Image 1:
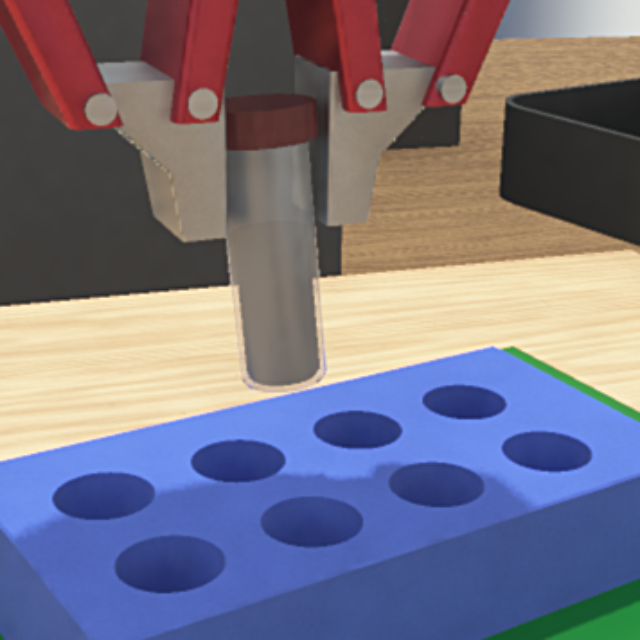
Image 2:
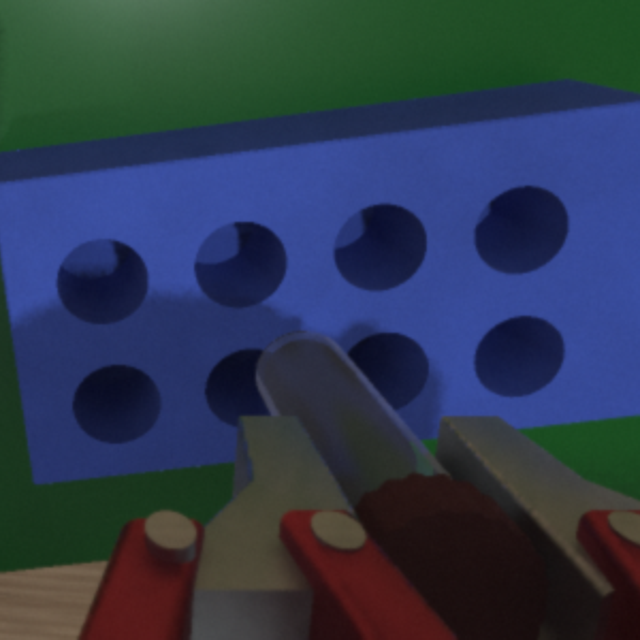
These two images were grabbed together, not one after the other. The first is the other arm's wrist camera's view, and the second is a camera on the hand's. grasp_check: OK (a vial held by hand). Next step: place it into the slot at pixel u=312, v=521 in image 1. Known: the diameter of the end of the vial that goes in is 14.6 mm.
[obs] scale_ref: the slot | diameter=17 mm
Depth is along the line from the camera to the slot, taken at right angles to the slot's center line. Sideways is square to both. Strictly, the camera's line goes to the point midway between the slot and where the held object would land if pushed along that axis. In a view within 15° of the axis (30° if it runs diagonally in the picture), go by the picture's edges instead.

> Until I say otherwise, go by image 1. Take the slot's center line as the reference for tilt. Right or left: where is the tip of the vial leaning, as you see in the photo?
right
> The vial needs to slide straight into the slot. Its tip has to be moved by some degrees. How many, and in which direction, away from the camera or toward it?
3 degrees, away from the camera.
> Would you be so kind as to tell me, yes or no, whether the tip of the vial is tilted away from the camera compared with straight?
No
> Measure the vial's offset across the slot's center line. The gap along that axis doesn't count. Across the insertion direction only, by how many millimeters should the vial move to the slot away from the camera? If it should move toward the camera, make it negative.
-15 mm
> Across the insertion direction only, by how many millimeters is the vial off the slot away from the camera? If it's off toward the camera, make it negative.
+15 mm
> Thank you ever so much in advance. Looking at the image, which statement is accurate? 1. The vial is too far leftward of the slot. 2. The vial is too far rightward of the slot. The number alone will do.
1
